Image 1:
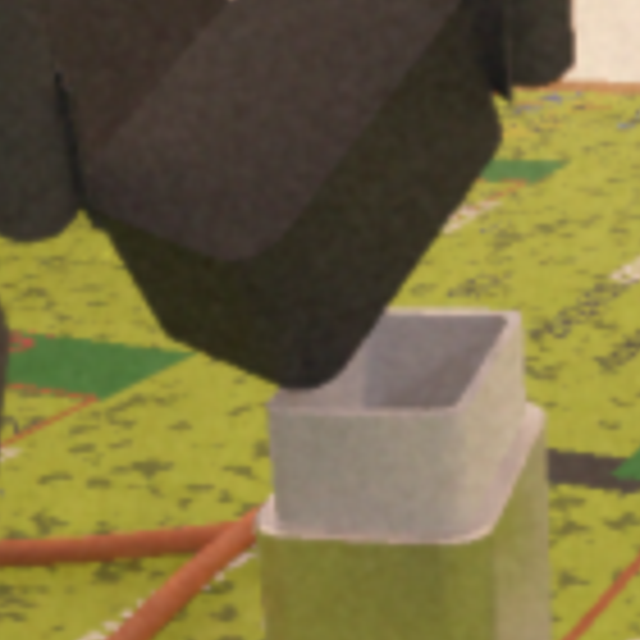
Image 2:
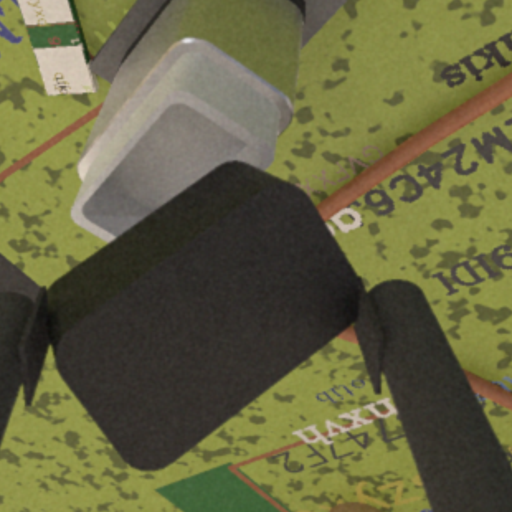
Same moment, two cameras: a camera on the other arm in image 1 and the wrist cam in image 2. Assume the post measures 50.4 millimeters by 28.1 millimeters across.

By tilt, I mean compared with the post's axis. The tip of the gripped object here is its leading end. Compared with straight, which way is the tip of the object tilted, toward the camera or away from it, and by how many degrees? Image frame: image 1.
Away from the camera, 36°
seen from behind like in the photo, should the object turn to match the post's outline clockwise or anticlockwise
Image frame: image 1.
anticlockwise
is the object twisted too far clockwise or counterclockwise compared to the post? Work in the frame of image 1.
clockwise
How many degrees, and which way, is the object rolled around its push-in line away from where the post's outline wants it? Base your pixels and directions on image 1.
24° clockwise.
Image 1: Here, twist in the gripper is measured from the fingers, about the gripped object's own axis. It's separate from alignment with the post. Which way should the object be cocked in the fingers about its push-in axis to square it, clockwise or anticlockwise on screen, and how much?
clockwise, 31°
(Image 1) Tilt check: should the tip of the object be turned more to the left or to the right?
left
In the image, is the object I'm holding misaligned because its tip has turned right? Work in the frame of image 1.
Yes
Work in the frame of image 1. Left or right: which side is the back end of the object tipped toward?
Left
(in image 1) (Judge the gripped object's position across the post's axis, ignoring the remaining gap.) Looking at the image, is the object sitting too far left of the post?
Yes
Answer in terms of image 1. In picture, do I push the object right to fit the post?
Yes
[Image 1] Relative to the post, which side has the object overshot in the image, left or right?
Left
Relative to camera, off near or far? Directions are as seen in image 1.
Far
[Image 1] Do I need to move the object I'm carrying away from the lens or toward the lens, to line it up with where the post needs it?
I need to move it toward the lens.
